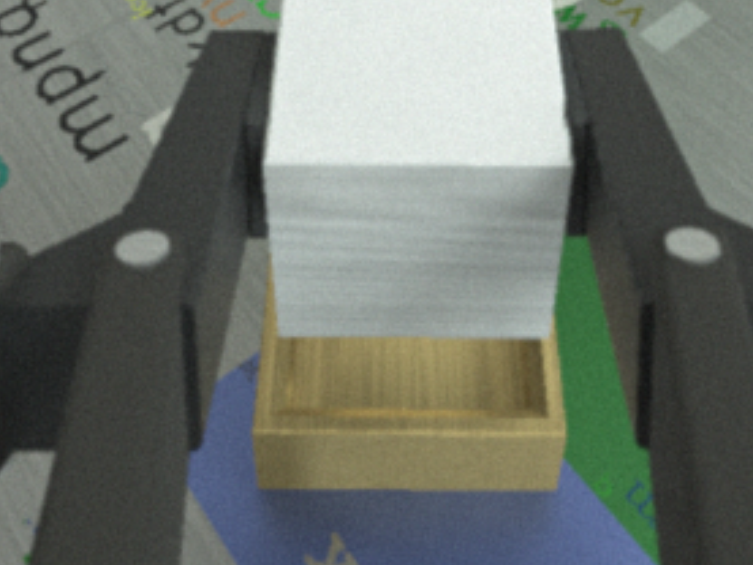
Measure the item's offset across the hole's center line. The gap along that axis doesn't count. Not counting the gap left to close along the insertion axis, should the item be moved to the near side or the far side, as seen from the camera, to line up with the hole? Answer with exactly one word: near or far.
far
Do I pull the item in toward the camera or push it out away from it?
Push it out away from the camera, 4.6 mm.
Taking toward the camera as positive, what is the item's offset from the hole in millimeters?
4.6 mm
